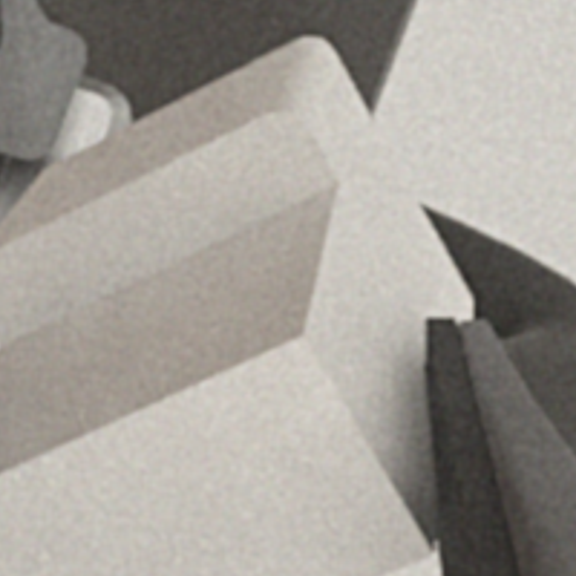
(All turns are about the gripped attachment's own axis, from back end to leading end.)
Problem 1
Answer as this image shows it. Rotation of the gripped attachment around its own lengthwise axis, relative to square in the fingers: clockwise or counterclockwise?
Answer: counterclockwise
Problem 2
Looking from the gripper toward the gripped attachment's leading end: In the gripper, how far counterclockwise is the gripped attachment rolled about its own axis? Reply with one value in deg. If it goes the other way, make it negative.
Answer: 29
